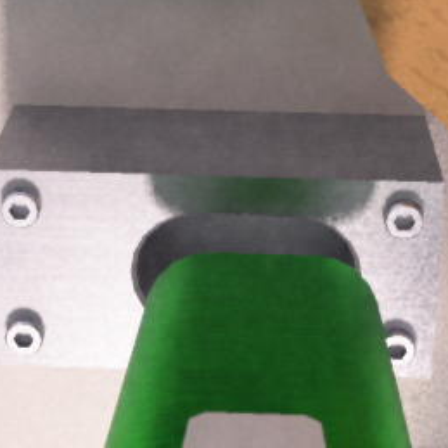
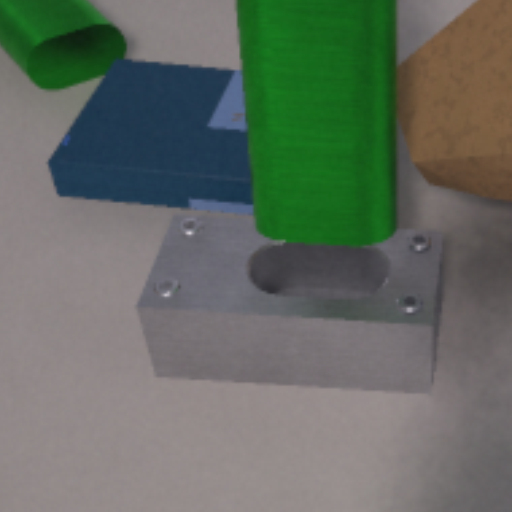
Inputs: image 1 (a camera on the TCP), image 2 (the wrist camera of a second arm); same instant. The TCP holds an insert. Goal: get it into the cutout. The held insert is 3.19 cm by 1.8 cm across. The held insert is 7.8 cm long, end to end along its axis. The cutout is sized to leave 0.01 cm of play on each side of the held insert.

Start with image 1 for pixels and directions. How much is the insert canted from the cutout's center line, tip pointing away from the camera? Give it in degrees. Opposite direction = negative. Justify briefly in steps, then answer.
Tip at (262, 318)
20 mm back along its center line: (260, 378)
If it were straight, that would be at (260, 410)
The difference has a component of 29.8 px nearer to the camera
At about 7.22 px/mm, that's 29.8 / 7.22 = 4.1 mm
Its tail end leans asin(4.1 / 20) = 12° that way, so its tip points further from the camera
Final answer: 12
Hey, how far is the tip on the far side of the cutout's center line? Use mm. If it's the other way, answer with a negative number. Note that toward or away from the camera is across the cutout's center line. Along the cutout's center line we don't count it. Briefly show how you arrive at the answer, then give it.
Image 1: tip at (262, 318), cutout at (245, 275)
Image 2: tip at (326, 224), cutout at (319, 267)
Let g be the gap along the axis, d the offset away from image 1's camera, and s the offset to the right in image 1
s ≈ 2.5 mm
In image 1 it looks 5.7 mm out along the axis: 0.5 g + 0.87 d - 0.01 s = 5.7
In image 2 it looks 9.6 mm out along the axis: 0.73 g - 0.66 d - 0.16 s = 9.6
Solving: g = 12.9 mm, d = -0.9 mm
Final answer: -0.9
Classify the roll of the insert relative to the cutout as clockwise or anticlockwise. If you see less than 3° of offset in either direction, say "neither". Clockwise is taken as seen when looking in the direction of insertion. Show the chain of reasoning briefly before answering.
Across its tip, its midline runs from (146, 315) to (378, 322)
Matched to the cutout, that would run from (146, 315) to (378, 322)
So it's rolled about 0°
Final answer: neither
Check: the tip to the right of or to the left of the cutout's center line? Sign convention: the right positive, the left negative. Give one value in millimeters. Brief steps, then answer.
Tip at (262, 318), cutout at (245, 275)
Gap along the axis ≈ 12.9 mm
Pushed straight in, it lands at (263, 270)
Its miss has a component of 16.9 px to the right
Scale that way ≈ 6.88 px/mm
Offset = 16.9 / 6.88 = 2.5 mm
Final answer: 2.5
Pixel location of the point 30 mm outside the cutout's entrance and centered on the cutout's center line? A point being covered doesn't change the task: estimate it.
(240, 401)
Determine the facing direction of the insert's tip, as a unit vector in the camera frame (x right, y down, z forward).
[0.03, -0.07, 1.00]
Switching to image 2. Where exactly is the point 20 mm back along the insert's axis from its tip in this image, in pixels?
(323, 142)
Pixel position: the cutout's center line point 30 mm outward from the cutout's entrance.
(308, 165)
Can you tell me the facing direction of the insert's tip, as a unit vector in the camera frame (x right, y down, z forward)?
[-0.06, 0.84, 0.54]
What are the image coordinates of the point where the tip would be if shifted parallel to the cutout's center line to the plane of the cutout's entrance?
(330, 265)
